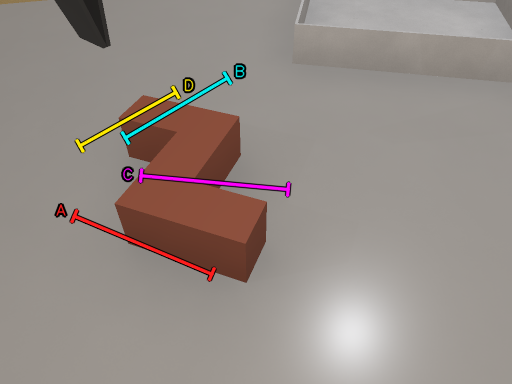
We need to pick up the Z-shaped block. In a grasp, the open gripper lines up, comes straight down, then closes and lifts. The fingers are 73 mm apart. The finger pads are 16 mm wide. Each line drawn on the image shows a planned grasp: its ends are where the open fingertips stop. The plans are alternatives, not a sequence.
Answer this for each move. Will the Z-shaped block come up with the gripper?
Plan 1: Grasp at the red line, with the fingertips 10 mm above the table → No.
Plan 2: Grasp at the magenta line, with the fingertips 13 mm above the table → Yes.
